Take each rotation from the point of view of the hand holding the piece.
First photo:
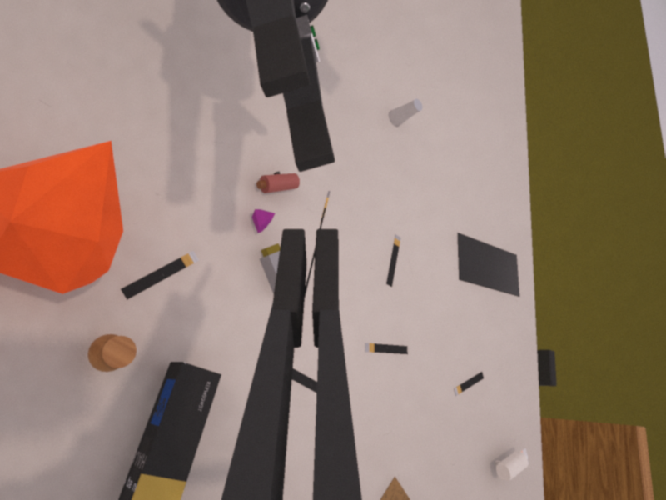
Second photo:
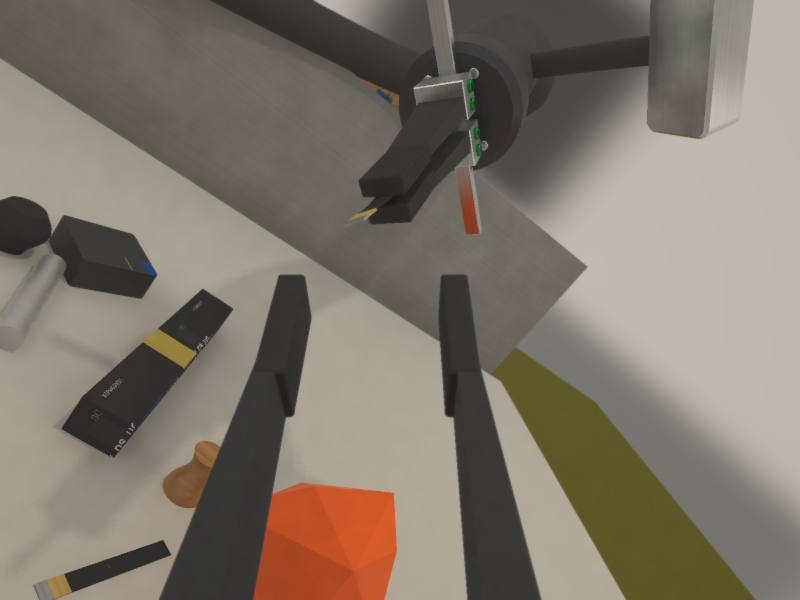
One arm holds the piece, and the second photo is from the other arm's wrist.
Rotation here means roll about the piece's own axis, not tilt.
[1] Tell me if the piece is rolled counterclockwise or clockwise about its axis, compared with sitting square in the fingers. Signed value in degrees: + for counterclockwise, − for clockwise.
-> -13

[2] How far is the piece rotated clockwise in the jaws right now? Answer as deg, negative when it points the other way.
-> 13
